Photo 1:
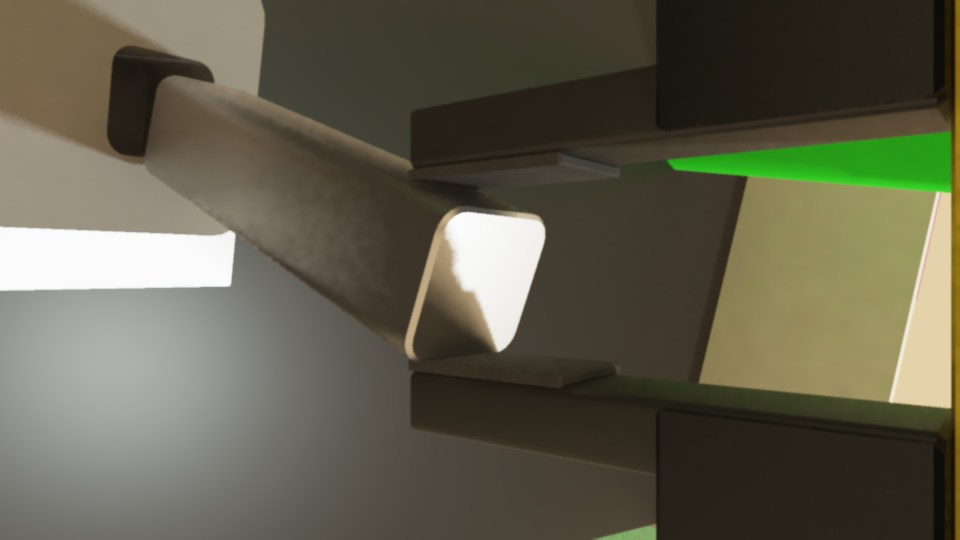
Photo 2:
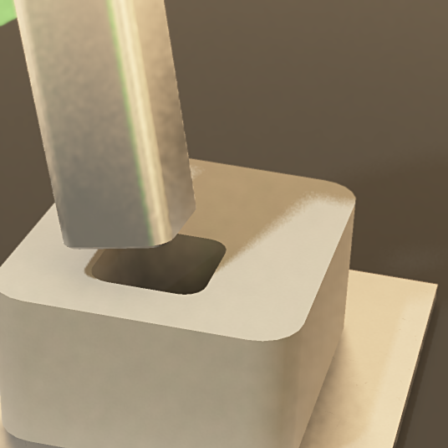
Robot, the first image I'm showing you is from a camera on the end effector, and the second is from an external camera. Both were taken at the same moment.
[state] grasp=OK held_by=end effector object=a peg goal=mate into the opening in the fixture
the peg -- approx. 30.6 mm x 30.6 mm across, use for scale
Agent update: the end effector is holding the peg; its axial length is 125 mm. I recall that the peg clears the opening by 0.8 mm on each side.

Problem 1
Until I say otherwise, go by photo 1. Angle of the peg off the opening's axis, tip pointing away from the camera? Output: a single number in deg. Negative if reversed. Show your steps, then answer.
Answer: Tip at [200, 132]
50 mm back along its center line: [284, 179]
If it were straight, that would be at [302, 142]
The difference has a component of 14.6 px toward the camera
At about 3.23 px/mm, that's 14.6 / 3.23 = 4.5 mm
Its tail end leans asin(4.5 / 50) = 5° that way, so its tip points away from the camera
Answer: 5

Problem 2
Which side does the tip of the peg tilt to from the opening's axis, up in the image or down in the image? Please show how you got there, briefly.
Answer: Tip at [200, 132]
50 mm back along its center line: [284, 179]
If it were straight, that would be at [302, 142]
The difference has a component of 37.3 px down in the image
At about 3.9 px/mm, that's 37.3 / 3.9 = 9.6 mm
Its tail end leans asin(9.6 / 50) = 11° that way, so its tip points up in the image
Answer: Up

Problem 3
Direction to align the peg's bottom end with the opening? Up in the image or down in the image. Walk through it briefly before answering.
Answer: Tip at [200, 132], opening at [163, 107]
Gap along the axis ≈ 12.1 mm
Pushed straight in, it lands at [180, 130]
Its miss has a component of 22.1 px down in the image
Scale that way ≈ 3.3 px/mm
Offset = 22.1 / 3.3 = 6.7 mm
Answer: Up

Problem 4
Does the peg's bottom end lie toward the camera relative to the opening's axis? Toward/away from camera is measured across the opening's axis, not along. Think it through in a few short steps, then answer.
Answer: Photo 1: tip at [200, 132], opening at [163, 107]
Photo 2: tip at [131, 227], opening at [160, 259]
Let g be the gap along the axis, d the offset away from photo 1's camera, and s the offset downward in photo 1
s ≈ 6.7 mm
In photo 1 it looks 10.0 mm out along the axis: 0.46 g + 0.89 d - 0.03 s = 10.0
In photo 2 it looks 8.6 mm out along the axis: 0.87 g - 0.49 d + 0.1 s = 8.6
Solving: g = 12.1 mm, d = 5.2 mm
Answer: No
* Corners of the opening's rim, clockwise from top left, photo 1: [113, 40], [216, 65], [207, 166], [105, 153]
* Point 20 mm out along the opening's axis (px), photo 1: [198, 109]
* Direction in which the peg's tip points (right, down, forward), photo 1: [-0.68, -0.36, 0.64]
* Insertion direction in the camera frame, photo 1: [-0.77, -0.17, 0.61]
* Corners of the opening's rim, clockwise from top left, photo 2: [123, 224], [231, 242], [200, 297], [84, 278]
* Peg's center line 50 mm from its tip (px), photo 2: [98, 46]
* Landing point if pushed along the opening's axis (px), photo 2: [131, 266]
